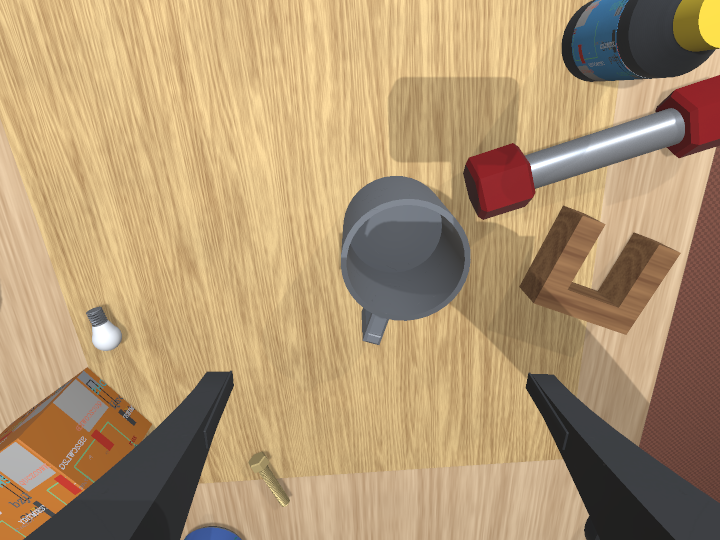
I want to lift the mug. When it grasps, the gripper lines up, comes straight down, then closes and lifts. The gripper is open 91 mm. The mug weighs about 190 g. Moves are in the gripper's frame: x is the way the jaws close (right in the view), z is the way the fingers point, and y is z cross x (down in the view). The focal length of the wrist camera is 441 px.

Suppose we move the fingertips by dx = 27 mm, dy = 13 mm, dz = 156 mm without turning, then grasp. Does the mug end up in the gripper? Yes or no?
Yes
